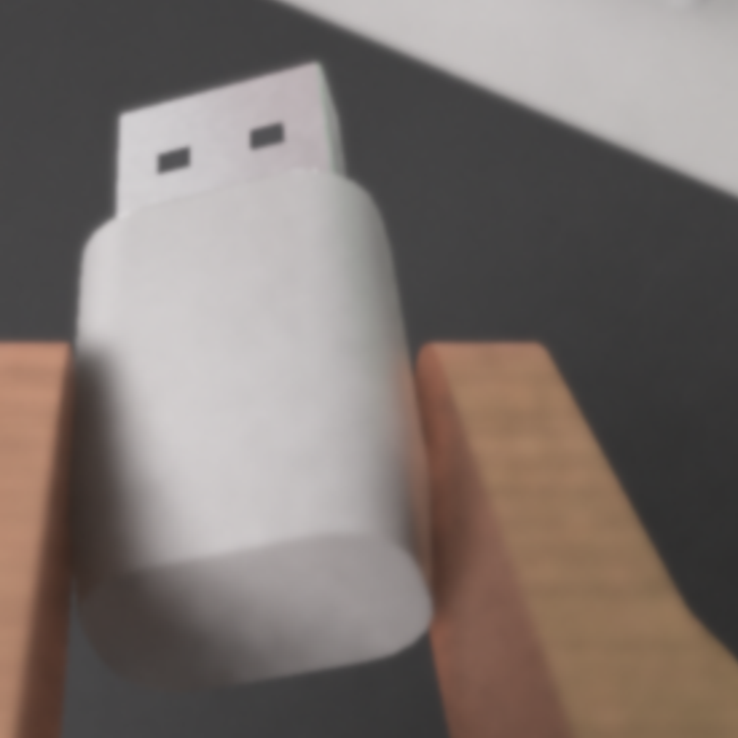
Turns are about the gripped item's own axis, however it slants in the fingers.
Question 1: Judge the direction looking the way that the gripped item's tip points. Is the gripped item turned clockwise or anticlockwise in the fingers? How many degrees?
Anticlockwise, 18°
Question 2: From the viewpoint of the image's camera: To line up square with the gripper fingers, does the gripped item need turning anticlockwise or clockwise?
Clockwise
